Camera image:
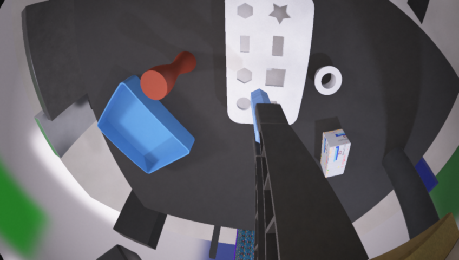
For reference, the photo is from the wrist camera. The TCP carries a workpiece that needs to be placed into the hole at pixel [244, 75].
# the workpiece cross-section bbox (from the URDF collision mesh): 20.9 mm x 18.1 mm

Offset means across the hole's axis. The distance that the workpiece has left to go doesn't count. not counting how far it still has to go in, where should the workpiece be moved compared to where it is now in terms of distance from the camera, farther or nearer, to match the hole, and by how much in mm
nearer, 11.6 mm
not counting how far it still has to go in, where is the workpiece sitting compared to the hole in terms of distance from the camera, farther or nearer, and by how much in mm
farther, 11.6 mm
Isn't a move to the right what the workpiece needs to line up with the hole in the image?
No
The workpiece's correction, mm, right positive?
-17.8 mm
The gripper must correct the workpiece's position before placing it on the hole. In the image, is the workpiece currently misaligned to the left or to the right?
To the right
